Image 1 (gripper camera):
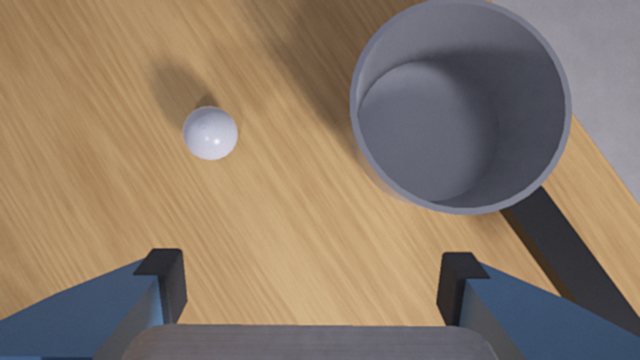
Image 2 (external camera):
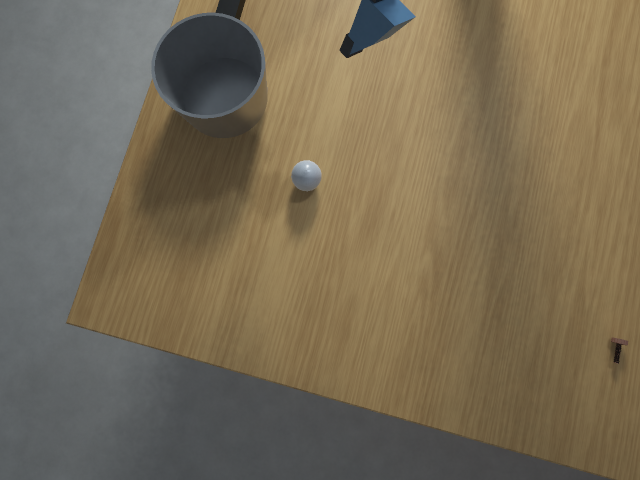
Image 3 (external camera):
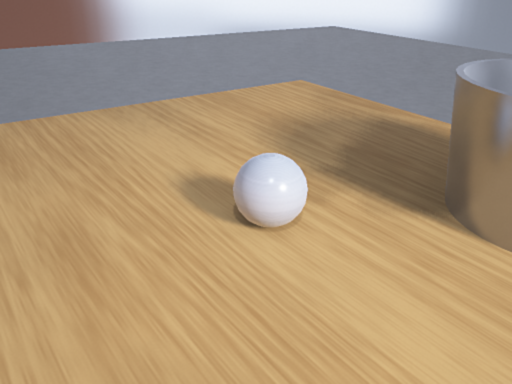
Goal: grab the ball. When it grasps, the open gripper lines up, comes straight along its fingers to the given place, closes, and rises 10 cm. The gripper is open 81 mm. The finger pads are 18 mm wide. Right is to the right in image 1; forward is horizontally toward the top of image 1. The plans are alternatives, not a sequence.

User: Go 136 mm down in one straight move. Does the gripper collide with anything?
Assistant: No.

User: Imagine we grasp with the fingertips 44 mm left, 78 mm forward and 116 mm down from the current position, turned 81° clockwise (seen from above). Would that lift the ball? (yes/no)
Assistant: no

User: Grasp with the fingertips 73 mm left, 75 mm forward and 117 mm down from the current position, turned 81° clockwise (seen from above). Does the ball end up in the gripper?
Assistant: No.

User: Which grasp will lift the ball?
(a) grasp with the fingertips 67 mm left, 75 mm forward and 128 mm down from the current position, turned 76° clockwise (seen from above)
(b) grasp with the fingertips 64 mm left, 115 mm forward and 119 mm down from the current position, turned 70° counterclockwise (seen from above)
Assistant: (a)

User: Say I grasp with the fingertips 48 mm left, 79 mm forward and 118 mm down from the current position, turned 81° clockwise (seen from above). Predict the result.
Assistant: It slips out of the fingers as they lift.

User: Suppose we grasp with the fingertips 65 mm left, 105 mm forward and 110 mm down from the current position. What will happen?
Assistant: The fingers miss it, and close on air.

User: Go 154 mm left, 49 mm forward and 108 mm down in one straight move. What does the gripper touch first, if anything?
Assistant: Nothing

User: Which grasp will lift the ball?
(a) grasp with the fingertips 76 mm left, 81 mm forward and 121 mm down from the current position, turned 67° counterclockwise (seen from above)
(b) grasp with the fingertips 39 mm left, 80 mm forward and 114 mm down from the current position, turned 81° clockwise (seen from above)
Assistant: (a)

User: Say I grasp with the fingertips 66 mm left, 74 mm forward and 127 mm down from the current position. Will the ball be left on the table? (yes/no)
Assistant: no

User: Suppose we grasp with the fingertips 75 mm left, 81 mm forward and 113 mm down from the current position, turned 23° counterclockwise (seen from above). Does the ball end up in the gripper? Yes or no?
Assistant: No

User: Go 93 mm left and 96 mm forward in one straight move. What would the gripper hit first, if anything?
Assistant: Nothing
